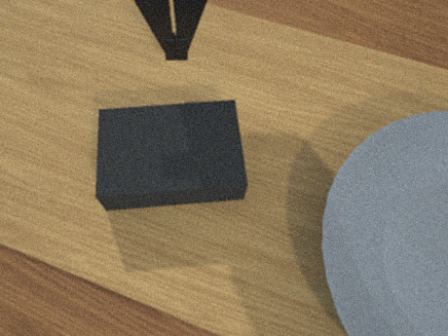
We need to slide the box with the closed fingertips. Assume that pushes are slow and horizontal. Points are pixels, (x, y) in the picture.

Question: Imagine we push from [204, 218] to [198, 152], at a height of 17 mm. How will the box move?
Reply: It slides, and turns counterclockwise by about 20° (seen from above).
